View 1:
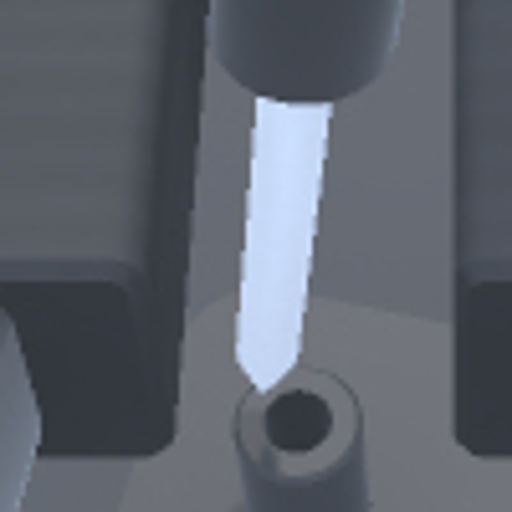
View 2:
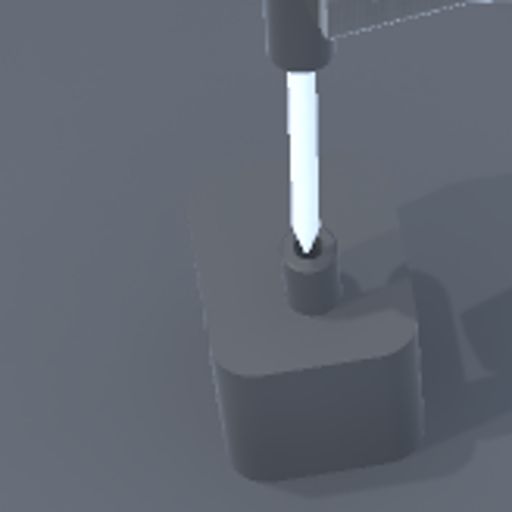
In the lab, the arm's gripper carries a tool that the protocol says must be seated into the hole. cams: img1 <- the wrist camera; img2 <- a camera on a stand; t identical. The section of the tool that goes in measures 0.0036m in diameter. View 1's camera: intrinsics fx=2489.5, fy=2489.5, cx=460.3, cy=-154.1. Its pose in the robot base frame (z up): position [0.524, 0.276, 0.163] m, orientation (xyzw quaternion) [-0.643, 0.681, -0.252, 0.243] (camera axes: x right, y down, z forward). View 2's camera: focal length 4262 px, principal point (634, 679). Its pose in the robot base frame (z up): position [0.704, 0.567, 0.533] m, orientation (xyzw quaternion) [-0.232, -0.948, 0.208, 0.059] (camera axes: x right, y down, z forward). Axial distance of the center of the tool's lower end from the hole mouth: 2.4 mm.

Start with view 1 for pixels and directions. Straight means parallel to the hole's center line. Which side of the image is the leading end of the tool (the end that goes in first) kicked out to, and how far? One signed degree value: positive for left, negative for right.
5.7°

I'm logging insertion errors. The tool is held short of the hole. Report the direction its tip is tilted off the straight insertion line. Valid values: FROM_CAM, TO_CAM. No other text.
FROM_CAM

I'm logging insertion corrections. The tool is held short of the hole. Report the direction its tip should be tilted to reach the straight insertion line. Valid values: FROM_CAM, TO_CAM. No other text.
TO_CAM

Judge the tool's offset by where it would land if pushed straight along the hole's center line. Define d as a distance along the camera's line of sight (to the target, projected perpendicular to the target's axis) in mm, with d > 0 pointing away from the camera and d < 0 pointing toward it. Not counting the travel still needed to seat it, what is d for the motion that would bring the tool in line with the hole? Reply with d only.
-1.3

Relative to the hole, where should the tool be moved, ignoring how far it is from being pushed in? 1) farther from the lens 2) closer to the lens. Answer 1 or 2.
2

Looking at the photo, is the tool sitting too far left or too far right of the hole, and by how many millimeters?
Too far left, 1.8 mm

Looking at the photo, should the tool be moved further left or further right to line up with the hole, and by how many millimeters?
Further right, 1.8 mm
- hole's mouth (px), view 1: (297, 421)
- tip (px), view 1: (263, 388)
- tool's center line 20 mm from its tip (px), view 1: (279, 235)
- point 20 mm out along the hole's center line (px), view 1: (277, 245)
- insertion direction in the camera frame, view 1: [0.01, 0.66, 0.75]
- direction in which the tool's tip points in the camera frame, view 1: [-0.11, 0.58, 0.80]
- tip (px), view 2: (306, 251)
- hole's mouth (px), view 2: (308, 246)
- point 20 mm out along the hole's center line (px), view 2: (300, 169)
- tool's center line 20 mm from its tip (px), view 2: (303, 156)
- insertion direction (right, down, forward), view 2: [-0.01, 0.42, 0.91]
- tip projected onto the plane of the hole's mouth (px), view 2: (307, 260)
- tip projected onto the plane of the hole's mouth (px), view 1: (265, 407)

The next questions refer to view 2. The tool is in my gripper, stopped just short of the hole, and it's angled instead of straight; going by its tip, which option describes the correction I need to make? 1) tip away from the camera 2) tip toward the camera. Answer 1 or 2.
1
